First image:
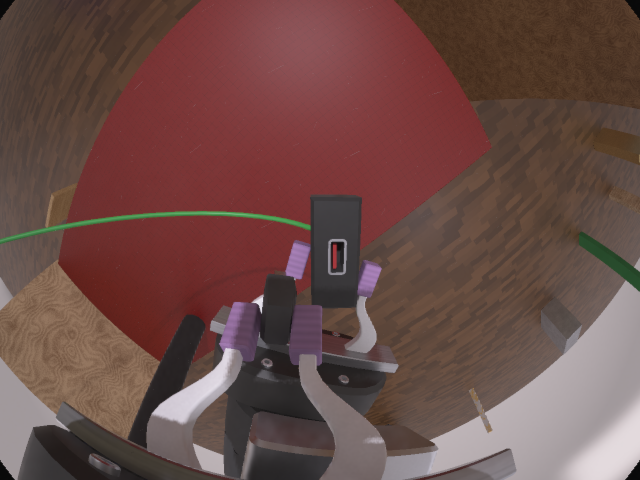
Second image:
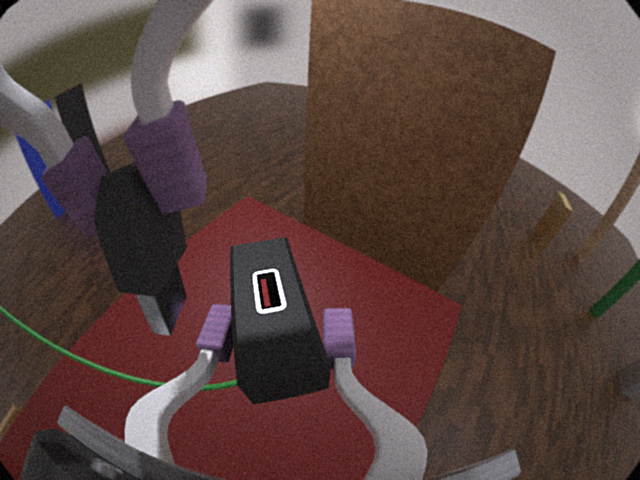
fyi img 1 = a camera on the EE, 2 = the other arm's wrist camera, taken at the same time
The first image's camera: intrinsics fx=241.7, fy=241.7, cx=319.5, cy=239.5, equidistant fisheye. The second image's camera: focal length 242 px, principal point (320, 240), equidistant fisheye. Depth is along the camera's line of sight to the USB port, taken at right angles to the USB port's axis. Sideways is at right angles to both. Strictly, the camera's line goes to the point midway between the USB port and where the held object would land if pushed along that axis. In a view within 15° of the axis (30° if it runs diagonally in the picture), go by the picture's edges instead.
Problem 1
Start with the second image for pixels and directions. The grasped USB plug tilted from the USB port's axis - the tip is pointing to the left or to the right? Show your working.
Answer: Tip at (170, 314)
30 mm back along its center line: (134, 174)
If it were straight, that would be at (108, 184)
The difference has a component of 25.6 px to the right
At about 5.81 px/mm, that's 25.6 / 5.81 = 4.4 mm
Its rear end leans asin(4.4 / 30) = 8° that way, so its tip points to the left
So: left
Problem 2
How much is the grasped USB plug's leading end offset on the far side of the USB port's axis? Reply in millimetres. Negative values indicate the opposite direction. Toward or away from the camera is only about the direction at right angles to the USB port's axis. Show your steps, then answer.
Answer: The second image: tip at (170, 314), USB port at (268, 289)
The first image: tip at (278, 286), USB port at (337, 257)
Let g be the gap along the axis, d the offset away from the second image's camera, and s the offset to the right in the second image
s ≈ -24.1 mm
In the second image it looks -1.8 mm out along the axis: 0.69 g + 0.7 d + 0.2 s = -1.8
In the first image it looks 3.6 mm out along the axis: 0.34 g - 0.94 d + 0.02 s = 3.6
Solving: g = 6.4 mm, d = -2.0 mm
So: -2.0
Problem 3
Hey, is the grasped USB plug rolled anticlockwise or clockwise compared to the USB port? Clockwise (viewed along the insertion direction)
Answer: clockwise
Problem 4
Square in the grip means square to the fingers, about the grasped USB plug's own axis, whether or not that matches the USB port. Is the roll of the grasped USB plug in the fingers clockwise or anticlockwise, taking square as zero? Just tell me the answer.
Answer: clockwise
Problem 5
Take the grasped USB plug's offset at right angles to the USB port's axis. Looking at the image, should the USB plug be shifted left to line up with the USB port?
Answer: No
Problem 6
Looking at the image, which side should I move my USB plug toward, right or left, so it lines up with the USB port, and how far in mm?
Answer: Right, 24.1 mm
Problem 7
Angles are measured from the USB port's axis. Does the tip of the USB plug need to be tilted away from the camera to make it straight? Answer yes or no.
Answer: yes
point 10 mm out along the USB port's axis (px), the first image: (340, 266)
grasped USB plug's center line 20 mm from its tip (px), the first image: (277, 308)
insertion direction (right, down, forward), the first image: [-0.04, -0.25, 0.97]
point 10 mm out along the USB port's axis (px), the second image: (262, 259)
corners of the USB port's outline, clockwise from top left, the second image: (256, 274), (274, 271), (282, 306), (261, 310)
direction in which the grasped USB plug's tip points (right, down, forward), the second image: [-0.09, 0.88, 0.47]
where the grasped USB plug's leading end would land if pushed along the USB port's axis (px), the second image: (182, 331)
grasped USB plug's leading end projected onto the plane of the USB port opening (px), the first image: (280, 279)
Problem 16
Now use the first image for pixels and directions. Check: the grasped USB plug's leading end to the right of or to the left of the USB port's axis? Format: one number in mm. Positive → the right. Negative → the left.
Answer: -22.0
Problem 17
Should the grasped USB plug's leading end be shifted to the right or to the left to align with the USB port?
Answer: right
